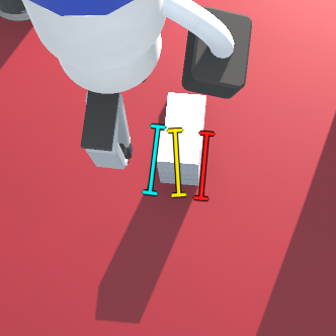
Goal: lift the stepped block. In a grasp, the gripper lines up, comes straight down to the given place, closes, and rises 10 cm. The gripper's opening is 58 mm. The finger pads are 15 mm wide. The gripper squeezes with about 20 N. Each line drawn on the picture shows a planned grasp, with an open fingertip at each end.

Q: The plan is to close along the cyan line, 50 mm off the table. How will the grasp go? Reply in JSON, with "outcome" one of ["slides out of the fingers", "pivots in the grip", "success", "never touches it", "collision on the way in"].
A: {"outcome": "success"}
